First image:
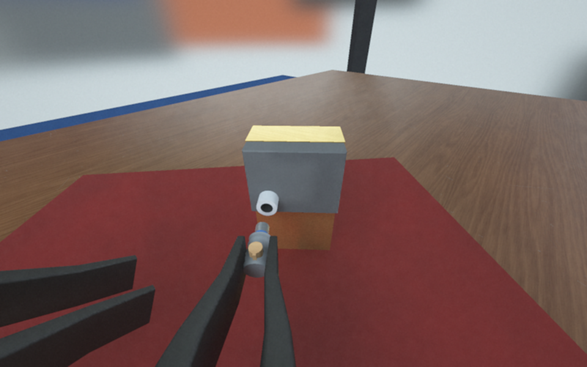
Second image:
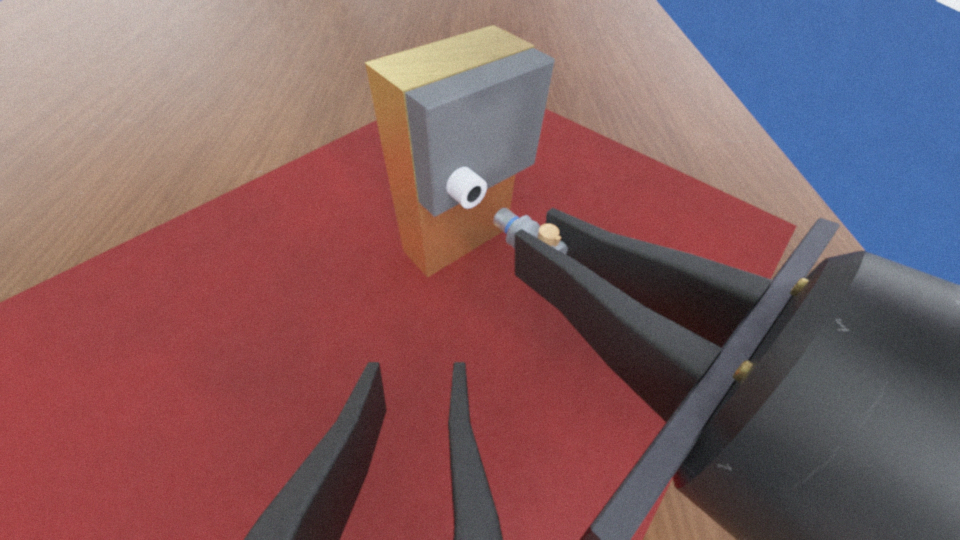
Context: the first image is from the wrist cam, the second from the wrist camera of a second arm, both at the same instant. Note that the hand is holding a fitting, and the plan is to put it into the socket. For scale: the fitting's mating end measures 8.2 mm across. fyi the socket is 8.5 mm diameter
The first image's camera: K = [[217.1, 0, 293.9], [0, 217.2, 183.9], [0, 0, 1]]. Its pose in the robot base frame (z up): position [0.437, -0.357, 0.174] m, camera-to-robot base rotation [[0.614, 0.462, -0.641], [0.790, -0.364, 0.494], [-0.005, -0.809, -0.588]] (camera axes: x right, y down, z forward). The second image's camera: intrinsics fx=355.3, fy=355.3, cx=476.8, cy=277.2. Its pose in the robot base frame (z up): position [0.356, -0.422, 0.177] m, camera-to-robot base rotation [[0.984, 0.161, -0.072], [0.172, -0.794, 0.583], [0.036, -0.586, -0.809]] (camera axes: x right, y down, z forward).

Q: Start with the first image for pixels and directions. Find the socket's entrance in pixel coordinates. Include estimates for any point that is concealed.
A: (266, 208)
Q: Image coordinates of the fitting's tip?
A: (262, 226)
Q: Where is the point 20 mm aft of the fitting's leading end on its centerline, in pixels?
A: (258, 253)
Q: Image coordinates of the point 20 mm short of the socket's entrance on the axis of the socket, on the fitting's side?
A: (261, 230)
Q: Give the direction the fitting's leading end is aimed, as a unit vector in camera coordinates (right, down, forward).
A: [0.00, -0.59, 0.80]
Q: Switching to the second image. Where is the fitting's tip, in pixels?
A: (500, 216)
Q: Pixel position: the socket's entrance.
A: (474, 194)
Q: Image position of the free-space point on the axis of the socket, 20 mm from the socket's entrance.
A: (505, 220)
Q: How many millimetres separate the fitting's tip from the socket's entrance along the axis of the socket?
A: 17 mm
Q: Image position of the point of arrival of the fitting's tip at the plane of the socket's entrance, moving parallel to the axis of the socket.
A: (474, 194)
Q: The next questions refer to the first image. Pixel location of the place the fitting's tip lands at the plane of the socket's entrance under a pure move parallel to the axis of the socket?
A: (266, 208)
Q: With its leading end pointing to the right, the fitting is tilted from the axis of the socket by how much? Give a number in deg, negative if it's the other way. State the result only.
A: -2
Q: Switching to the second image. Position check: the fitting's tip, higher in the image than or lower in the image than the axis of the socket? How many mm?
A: 0 mm
